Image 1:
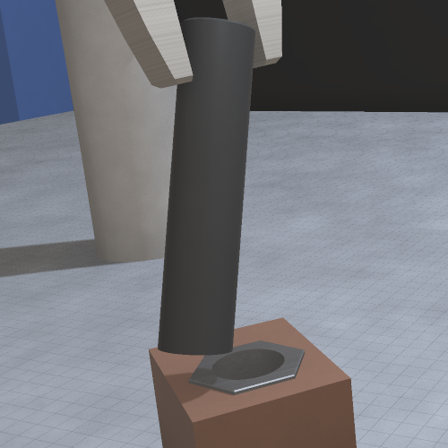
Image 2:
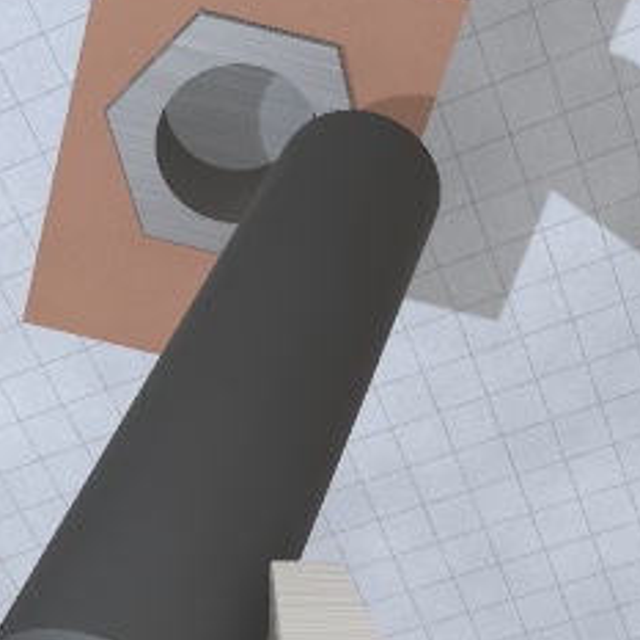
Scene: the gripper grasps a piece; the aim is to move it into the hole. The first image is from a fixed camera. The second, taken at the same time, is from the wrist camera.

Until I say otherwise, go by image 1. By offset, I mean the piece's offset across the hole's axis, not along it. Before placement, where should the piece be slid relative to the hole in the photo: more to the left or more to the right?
It should be slid more to the right.

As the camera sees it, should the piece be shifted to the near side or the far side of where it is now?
the far side

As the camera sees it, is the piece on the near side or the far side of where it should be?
the near side

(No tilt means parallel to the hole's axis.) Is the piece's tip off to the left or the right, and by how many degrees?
The left, 11°

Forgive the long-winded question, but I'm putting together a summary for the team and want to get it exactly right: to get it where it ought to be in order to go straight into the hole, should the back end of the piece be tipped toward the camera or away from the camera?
Toward

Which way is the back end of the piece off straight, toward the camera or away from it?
Away from the camera, by 13°.
